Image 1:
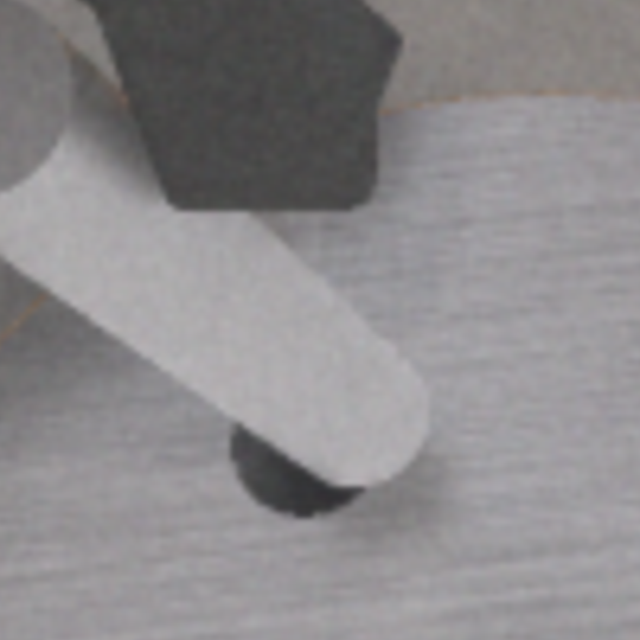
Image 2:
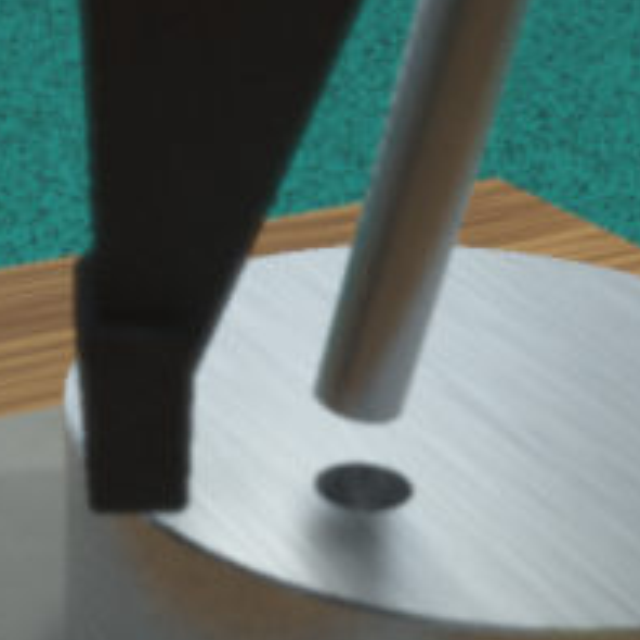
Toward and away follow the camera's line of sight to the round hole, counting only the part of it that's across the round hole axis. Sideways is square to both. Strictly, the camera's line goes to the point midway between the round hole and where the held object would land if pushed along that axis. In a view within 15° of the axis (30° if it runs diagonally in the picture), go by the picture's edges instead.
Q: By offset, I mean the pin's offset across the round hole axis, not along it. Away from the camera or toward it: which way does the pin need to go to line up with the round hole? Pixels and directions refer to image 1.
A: away
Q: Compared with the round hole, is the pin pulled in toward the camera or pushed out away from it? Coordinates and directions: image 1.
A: Pulled in
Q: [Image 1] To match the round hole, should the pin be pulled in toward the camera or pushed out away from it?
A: Pushed out
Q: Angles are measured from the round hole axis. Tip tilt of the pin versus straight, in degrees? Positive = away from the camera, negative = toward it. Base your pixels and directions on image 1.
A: +5.0°
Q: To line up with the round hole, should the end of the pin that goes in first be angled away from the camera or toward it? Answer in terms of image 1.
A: toward
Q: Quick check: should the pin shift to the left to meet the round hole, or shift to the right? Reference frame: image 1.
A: It should shift to the left.
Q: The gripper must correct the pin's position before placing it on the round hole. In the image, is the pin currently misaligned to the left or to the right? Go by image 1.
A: To the right
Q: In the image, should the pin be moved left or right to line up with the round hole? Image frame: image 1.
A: Left
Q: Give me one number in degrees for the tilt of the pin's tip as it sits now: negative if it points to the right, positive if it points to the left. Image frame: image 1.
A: -7.9°
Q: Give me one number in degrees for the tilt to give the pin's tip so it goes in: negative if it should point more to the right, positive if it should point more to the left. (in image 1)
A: +7.9°
